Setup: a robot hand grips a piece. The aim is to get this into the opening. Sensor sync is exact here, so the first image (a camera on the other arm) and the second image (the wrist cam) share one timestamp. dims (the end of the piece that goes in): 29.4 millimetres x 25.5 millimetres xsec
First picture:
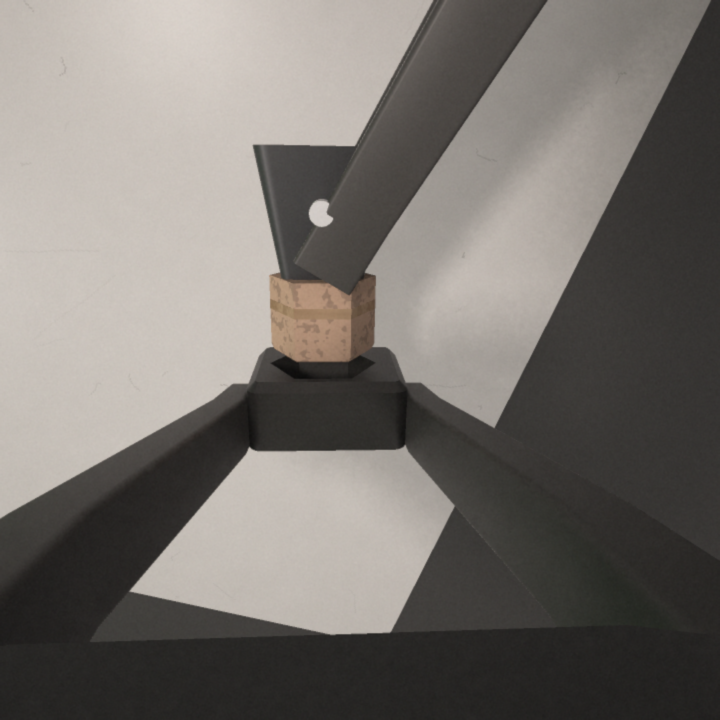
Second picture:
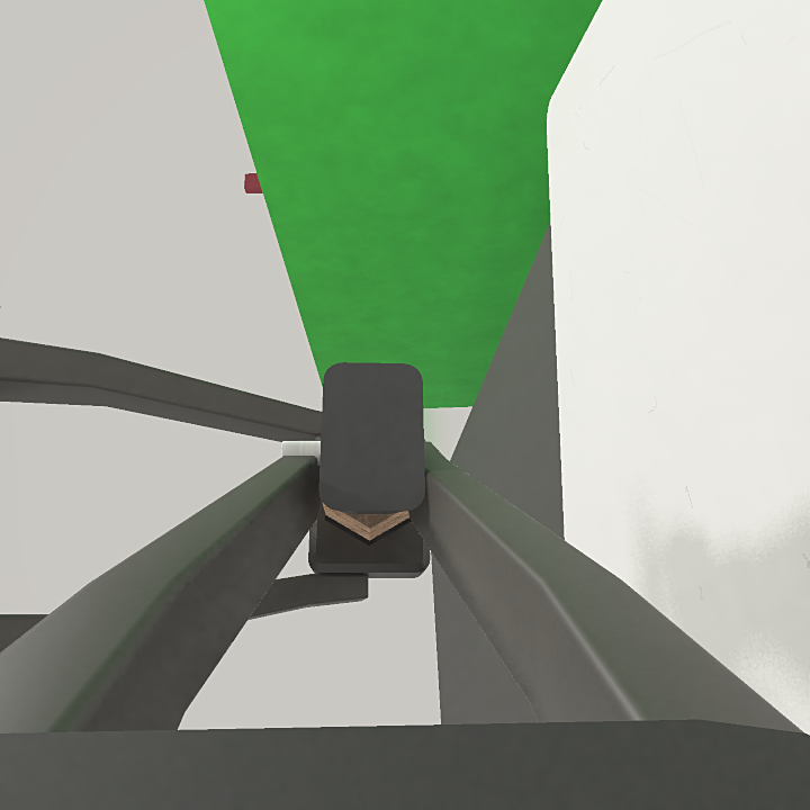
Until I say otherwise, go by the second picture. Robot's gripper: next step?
It's lined up and straight, so slide it straight in.
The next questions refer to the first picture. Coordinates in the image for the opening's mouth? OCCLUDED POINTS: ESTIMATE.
[323, 362]
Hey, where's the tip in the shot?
[323, 348]
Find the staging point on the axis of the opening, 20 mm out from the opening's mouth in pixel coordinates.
[322, 295]
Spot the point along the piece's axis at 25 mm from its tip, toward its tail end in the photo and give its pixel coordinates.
[322, 260]
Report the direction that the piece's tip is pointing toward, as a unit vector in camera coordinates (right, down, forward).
[-0.02, 0.95, 0.31]
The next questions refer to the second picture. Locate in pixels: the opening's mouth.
[369, 494]
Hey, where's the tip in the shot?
[369, 491]
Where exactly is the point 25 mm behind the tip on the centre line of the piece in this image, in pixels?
[371, 469]
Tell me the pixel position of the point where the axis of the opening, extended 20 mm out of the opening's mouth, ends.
[370, 478]
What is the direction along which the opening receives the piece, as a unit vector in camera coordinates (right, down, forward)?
[-0.06, 0.36, 0.93]
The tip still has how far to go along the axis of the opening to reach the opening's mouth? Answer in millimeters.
4 mm
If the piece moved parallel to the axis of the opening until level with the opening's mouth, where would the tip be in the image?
[369, 494]
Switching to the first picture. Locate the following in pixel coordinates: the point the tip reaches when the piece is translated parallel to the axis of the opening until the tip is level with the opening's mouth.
[323, 362]
